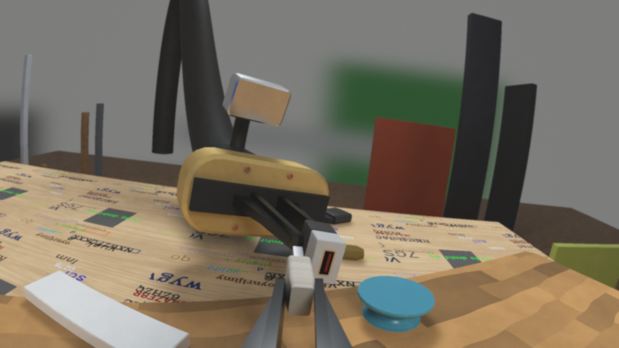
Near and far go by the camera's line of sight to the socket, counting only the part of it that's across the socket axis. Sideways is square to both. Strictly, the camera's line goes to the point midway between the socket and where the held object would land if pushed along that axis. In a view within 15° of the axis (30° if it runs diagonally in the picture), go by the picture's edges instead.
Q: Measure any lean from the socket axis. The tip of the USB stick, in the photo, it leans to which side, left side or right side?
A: right

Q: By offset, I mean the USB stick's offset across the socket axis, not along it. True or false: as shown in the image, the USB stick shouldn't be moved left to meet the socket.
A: True

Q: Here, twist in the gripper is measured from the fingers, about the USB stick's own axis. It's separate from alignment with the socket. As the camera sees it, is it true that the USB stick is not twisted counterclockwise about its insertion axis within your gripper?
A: Yes

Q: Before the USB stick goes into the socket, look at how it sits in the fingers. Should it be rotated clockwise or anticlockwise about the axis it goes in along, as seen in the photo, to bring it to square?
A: It should be rotated anticlockwise.

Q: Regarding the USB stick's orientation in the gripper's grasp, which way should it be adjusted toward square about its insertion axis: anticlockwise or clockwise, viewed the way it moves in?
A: Anticlockwise

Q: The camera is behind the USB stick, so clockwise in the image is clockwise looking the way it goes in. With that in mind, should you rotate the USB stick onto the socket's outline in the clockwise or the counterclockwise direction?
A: Rotate it in the clockwise direction.

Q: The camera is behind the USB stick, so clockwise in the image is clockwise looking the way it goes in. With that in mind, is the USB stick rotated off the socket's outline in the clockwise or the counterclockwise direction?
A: It's rotated off in the counterclockwise direction.

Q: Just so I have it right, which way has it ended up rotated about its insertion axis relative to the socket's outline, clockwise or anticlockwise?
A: Anticlockwise

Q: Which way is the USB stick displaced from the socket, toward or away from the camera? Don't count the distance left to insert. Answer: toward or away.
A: toward
